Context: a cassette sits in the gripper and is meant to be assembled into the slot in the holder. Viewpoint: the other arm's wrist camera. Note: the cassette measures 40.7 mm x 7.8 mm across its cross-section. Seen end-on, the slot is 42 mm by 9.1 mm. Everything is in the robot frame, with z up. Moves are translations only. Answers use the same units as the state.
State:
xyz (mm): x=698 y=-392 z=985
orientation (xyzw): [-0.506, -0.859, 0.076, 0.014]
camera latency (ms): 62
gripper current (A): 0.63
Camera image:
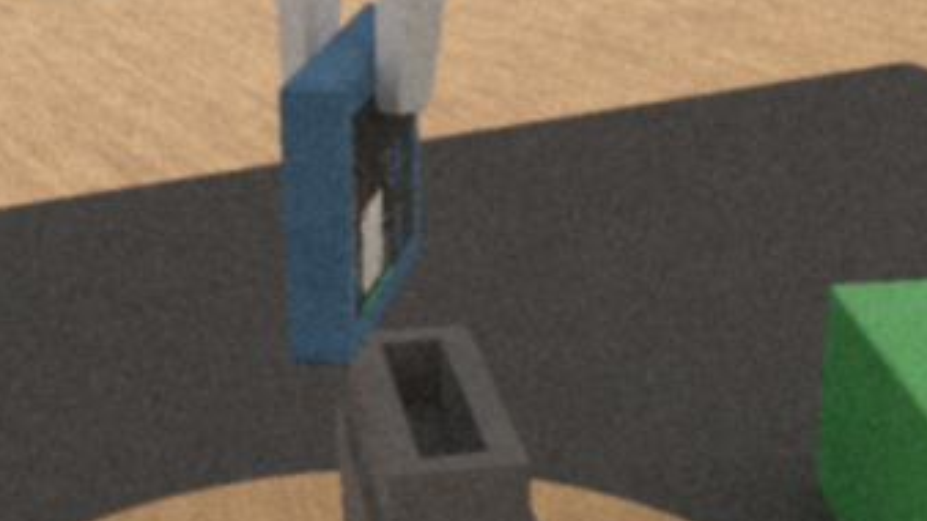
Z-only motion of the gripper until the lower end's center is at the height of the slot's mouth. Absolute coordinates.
x=698 y=-392 z=971
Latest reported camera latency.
62 ms
